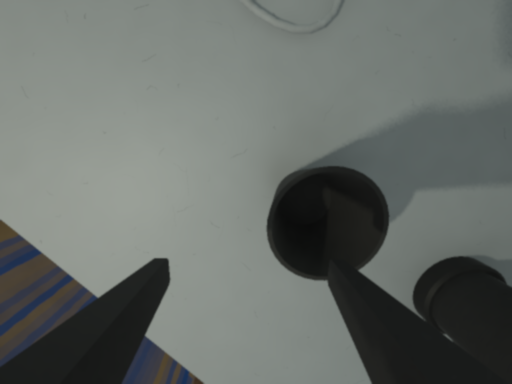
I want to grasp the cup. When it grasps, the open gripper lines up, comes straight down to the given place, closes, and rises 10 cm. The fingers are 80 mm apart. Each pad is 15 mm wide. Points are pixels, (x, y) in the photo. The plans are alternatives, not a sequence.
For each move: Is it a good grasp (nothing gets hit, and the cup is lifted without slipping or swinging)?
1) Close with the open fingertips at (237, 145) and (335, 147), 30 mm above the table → No
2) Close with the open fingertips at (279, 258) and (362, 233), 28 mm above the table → No
